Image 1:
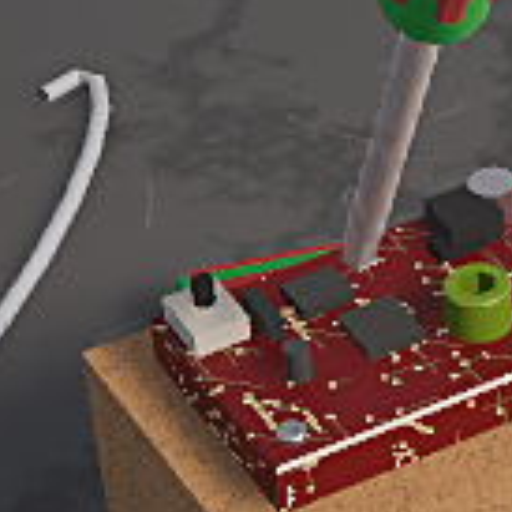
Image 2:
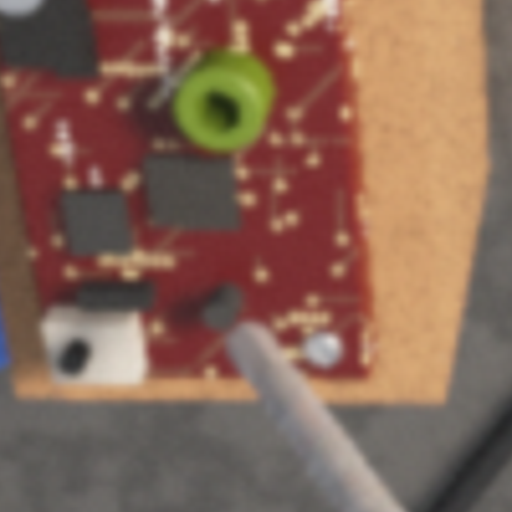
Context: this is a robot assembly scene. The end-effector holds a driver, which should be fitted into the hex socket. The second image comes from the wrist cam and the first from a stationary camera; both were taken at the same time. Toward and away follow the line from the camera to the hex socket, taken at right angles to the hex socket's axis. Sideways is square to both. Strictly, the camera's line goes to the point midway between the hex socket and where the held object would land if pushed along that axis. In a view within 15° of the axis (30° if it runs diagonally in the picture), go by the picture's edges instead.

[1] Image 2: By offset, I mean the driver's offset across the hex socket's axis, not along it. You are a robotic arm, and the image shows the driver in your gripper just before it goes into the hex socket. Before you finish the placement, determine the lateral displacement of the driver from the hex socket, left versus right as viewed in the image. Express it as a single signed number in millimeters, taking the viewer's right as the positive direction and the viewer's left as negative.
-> +13.1 mm
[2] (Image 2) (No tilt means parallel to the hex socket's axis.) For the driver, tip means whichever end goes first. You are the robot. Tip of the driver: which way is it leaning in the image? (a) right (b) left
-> b
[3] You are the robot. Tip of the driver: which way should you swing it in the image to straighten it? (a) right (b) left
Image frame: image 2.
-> a
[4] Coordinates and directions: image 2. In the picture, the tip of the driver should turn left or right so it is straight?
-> right
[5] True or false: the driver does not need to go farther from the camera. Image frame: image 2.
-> True
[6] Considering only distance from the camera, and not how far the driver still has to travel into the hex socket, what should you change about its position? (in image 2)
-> Move it closer to the camera
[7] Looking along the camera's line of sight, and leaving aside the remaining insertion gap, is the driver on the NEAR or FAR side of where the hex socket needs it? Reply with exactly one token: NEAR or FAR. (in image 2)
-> FAR
